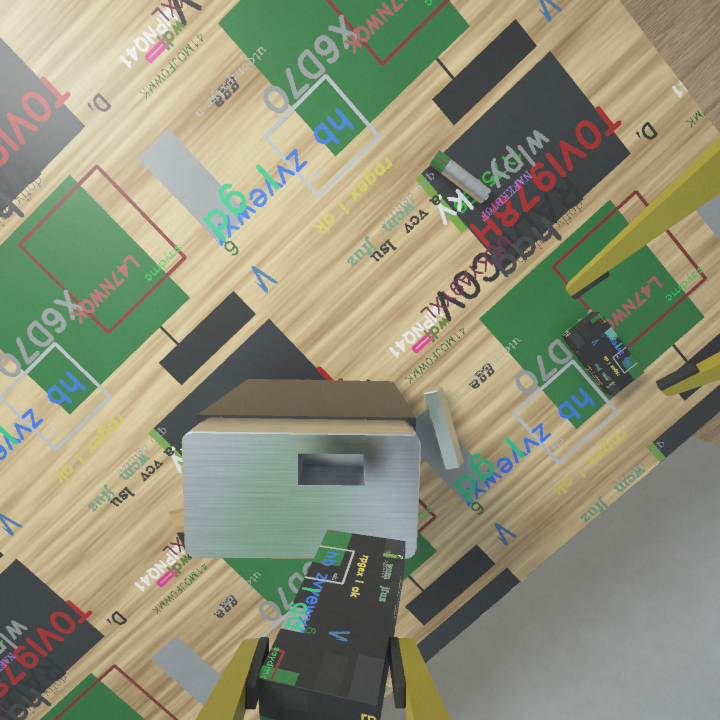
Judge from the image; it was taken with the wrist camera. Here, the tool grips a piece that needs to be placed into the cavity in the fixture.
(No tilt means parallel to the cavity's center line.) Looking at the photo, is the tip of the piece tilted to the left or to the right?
To the right.

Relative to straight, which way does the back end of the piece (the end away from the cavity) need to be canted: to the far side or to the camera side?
Camera side

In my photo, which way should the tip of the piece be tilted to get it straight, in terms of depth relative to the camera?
Away from the camera

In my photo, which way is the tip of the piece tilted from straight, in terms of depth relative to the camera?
Toward the camera

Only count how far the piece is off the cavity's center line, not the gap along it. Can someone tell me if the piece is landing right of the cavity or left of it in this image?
It's landing right of it.

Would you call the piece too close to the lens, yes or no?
No

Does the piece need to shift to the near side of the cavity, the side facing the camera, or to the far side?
near
